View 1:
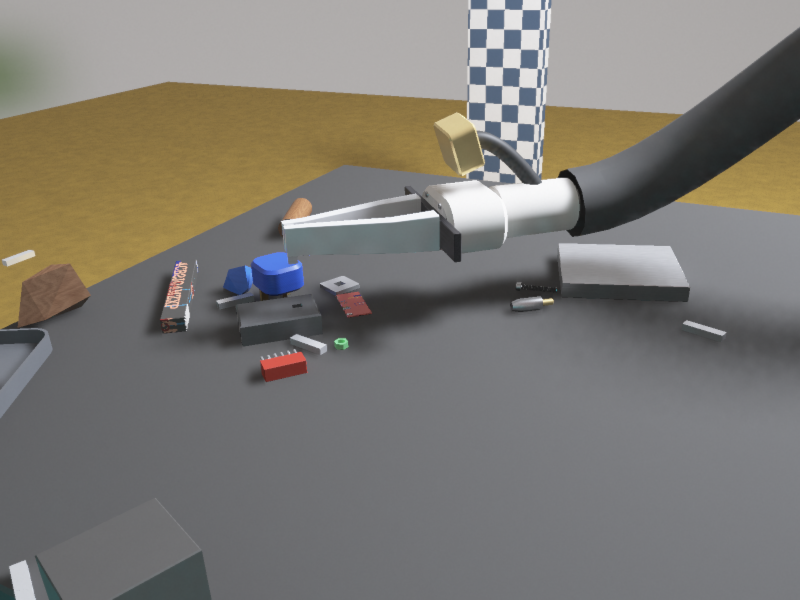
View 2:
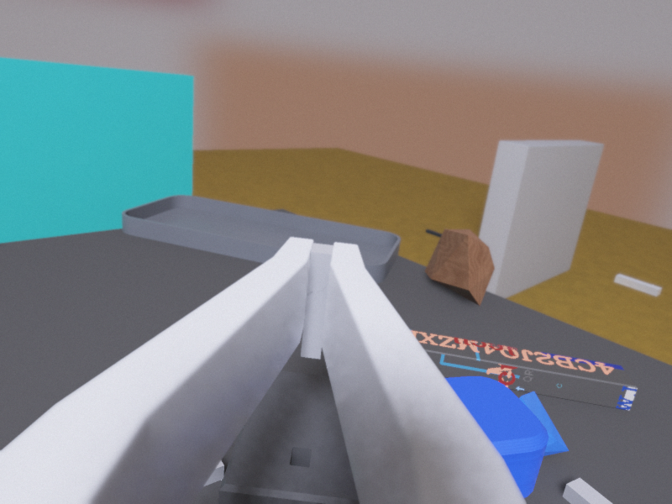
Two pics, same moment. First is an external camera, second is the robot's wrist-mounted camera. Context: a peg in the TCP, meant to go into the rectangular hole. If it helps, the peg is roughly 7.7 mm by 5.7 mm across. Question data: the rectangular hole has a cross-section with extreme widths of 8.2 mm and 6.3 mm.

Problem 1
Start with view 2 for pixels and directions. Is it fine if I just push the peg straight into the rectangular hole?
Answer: Yes. It's lined up and straight, so slide it straight in.
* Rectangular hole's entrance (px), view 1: [297, 305]
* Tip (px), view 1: [292, 262]
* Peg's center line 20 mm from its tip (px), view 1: [290, 239]
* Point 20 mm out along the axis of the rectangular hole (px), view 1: [295, 283]
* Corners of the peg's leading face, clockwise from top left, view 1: [287, 262], [296, 260], [297, 263], [288, 264]
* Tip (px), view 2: [311, 351]
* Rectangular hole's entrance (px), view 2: [300, 456]
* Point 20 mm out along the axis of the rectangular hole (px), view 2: [306, 404]
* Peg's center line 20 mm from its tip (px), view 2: [318, 289]
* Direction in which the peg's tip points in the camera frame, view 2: [-0.11, 0.94, 0.33]
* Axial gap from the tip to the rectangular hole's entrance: 0.0387 m
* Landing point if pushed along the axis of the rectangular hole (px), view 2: [300, 456]
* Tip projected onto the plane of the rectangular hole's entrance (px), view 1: [297, 305]
